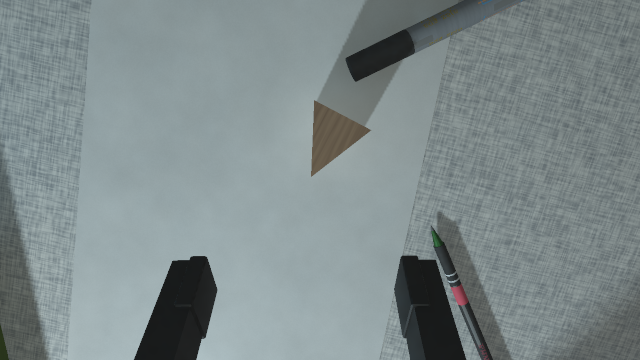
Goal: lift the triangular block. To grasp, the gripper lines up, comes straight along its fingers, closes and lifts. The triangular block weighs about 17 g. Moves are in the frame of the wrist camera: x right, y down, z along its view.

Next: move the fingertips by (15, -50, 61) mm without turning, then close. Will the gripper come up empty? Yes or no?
Yes
